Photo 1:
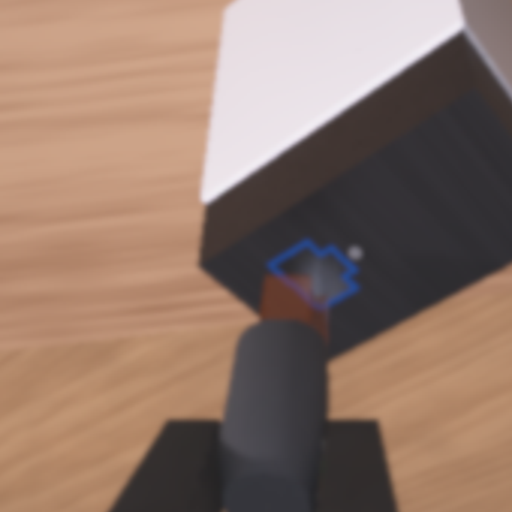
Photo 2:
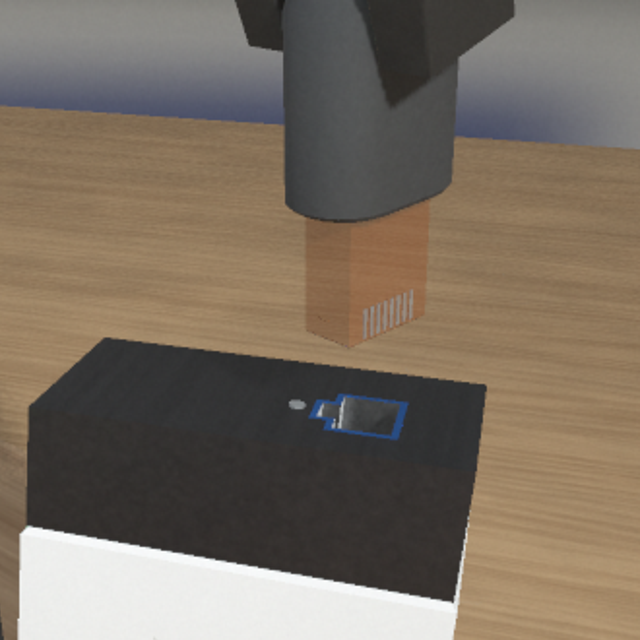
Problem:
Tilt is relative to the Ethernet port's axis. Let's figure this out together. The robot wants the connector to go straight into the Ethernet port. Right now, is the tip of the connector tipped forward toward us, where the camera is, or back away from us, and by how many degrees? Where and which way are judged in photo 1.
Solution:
Back away from us, 10 degrees.
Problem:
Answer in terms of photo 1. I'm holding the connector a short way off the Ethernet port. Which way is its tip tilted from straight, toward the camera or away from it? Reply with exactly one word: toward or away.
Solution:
away
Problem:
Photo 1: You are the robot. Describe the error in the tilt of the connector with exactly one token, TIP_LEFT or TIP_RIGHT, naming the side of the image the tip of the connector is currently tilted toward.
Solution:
TIP_RIGHT
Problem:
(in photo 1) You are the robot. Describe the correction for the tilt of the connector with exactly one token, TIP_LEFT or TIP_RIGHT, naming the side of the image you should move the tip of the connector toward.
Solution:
TIP_LEFT
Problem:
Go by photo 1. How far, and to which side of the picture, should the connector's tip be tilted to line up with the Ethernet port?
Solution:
3° to the left
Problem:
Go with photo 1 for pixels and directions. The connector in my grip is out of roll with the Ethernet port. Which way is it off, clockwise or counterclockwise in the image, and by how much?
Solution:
Clockwise, by 37°.
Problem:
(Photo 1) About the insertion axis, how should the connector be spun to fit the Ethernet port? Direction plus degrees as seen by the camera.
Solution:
CCW 37°
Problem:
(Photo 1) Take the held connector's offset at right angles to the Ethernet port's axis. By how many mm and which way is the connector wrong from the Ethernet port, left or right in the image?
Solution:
3.5 mm left
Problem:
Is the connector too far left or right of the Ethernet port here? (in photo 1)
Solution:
left
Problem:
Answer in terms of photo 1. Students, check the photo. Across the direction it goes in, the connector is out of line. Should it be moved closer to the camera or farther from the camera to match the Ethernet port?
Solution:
Farther
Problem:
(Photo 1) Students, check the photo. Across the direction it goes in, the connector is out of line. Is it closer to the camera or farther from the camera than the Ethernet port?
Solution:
Closer
